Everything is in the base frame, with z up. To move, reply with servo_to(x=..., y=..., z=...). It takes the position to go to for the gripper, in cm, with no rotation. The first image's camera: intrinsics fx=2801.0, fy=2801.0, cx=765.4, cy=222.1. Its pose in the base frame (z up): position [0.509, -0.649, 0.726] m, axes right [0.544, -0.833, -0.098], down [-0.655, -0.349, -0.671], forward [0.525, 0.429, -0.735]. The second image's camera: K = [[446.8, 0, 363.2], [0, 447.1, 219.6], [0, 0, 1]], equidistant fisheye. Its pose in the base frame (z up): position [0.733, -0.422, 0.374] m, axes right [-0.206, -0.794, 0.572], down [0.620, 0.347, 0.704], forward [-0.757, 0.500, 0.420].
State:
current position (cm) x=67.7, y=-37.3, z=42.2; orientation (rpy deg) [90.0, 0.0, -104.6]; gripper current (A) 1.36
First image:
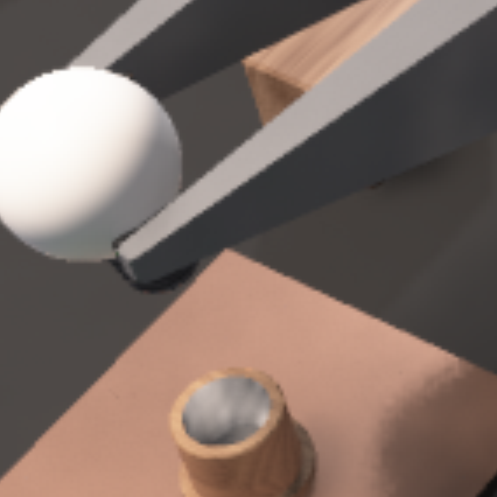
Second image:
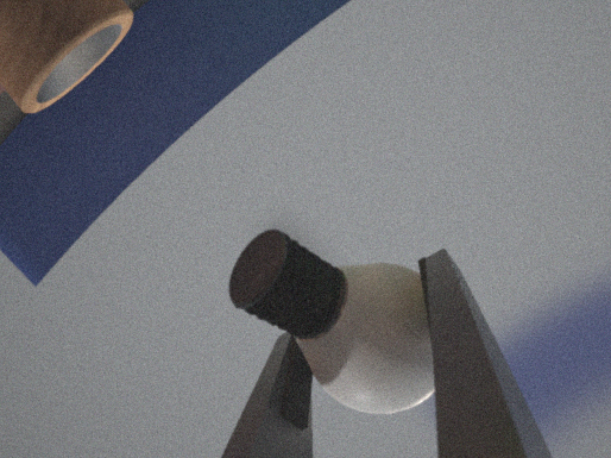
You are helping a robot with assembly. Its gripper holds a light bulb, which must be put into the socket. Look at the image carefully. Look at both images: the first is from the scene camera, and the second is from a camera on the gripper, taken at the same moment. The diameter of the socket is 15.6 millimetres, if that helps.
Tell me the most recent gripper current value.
1.36 A
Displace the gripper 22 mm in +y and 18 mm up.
servo_to(x=67.7, y=-35.1, z=44.0)
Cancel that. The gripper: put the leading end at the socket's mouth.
servo_to(x=67.7, y=-37.4, z=38.3)
